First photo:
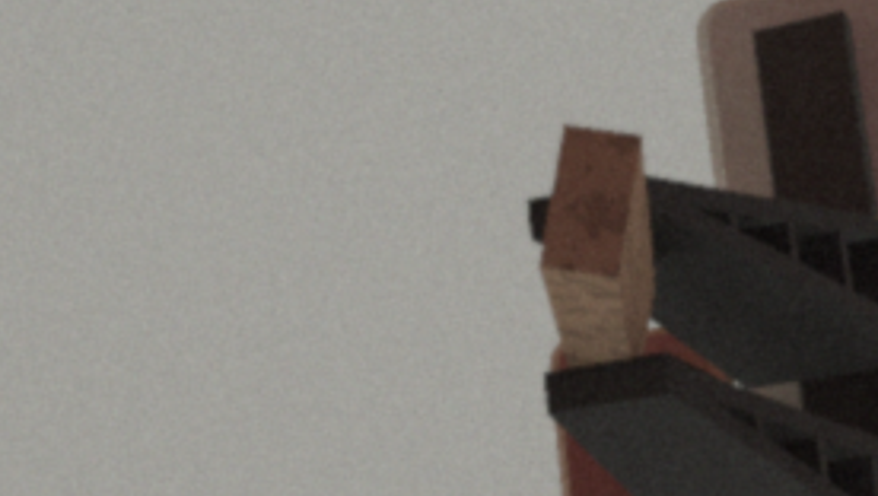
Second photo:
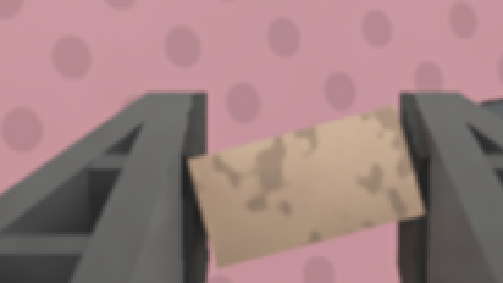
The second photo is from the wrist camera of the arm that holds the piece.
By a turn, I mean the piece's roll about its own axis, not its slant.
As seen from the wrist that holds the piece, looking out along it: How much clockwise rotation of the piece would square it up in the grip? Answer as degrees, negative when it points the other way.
15
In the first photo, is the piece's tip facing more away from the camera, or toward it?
Toward
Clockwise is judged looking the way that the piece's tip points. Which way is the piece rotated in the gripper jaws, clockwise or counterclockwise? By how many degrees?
15° counterclockwise
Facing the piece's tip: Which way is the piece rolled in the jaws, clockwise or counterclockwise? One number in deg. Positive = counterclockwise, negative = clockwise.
-15
